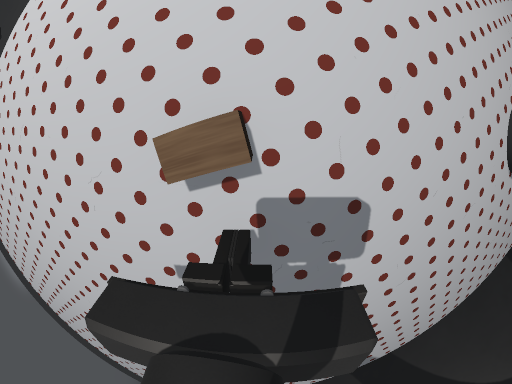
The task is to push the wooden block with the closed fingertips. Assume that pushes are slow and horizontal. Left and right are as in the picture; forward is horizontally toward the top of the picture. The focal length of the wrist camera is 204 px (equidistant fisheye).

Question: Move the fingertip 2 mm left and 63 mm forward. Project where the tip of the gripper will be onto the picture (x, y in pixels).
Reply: (229, 137)

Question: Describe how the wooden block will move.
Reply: It slides, and turns counterclockwise by about 45° (seen from above).

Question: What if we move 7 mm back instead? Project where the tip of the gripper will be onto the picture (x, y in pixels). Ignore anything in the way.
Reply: (237, 251)

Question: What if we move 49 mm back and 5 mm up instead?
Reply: (240, 299)

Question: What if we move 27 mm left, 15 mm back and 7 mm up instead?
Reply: (196, 265)

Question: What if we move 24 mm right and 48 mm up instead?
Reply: (282, 303)

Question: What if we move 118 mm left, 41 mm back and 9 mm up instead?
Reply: (104, 275)
